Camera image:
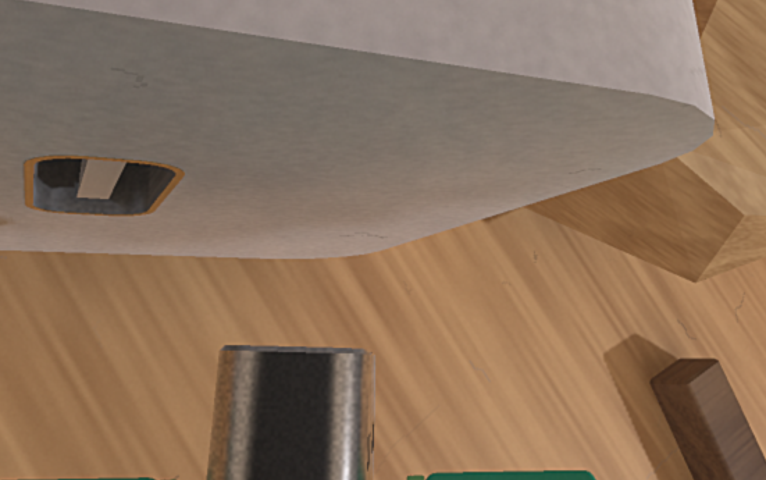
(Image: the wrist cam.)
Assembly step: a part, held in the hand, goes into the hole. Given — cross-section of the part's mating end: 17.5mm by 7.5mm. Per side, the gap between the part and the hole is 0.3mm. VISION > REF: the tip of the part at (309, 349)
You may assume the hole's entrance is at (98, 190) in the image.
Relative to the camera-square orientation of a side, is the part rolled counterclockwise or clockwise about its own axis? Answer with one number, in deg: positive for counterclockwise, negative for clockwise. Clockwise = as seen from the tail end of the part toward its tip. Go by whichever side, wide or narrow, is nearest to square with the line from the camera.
+6
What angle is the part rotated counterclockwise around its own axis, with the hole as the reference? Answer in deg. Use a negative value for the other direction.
+25
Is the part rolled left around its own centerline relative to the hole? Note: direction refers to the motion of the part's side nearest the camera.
yes
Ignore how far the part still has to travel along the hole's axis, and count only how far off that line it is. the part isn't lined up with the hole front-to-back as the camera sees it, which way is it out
forward, toward the camera
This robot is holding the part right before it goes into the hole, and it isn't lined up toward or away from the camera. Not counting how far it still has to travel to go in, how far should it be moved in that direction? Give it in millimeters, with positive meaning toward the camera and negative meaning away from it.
-7.3 mm
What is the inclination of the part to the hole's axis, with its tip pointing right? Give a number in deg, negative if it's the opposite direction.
+3
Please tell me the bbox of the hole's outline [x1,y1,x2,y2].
[33, 157, 175, 214]
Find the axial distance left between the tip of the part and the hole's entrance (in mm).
10.4 mm
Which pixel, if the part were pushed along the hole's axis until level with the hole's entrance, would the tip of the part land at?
(311, 173)
